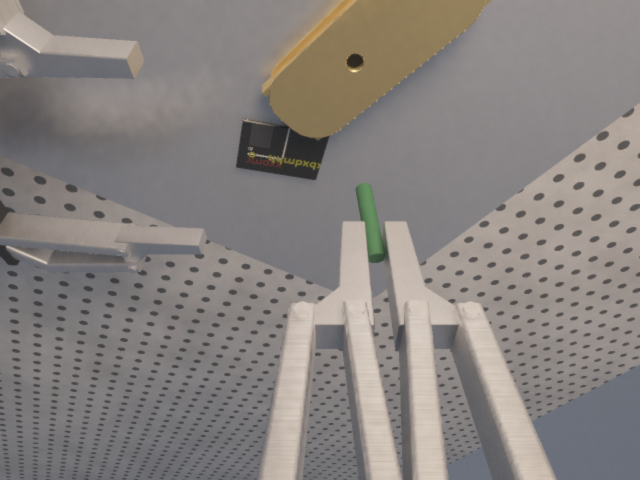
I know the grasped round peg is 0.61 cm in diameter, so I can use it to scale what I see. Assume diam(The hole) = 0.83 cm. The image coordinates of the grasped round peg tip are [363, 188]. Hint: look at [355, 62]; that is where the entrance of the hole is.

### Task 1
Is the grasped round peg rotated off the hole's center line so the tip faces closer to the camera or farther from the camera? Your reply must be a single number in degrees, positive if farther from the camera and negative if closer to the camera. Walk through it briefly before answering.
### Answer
If it were straight, the grasped round peg would be seen about 43° from end-on
It's seen about 50° from end-on
Its back end leans 50 - 43 = 7° farther from the camera, so its tip points closer to the camera
So: -7

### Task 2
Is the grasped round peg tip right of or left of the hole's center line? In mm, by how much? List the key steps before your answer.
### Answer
Tip at [363, 188], hole at [355, 62]
Gap along the axis ≈ 81.1 mm
Pushed straight in, it lands at [347, 74]
Its miss has a component of 9.7 px left
Scale that way ≈ 2.12 px/mm
Offset = 9.7 / 2.12 = 4.6 mm
So: 4.6 mm left

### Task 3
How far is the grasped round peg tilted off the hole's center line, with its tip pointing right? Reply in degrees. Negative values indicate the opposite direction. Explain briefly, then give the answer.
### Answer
Tip at [363, 188]
30 mm back along its center line: [376, 256]
If it were straight, that would be at [372, 249]
The difference has a component of 2.6 px right
At about 3.02 px/mm, that's 2.6 / 3.02 = 0.9 mm
Its back end leans asin(0.9 / 30) = 2° that way, so its tip points left
So: -2

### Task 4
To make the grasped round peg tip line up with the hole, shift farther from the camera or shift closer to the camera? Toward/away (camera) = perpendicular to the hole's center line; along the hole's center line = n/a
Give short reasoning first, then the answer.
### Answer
Tip at [363, 188], hole at [355, 62]
Gap along the axis ≈ 81.1 mm
Pushed straight in, it lands at [347, 74]
Its miss has a component of 10.2 px farther from the camera
Scale that way ≈ 1.94 px/mm
Offset = 10.2 / 1.94 = 5.3 mm
So: Closer
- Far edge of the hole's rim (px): [356, 70]
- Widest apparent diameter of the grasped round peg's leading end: 16 px
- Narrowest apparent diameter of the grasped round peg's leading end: 10 px
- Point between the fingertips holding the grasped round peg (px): [373, 234]
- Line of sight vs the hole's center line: 29°
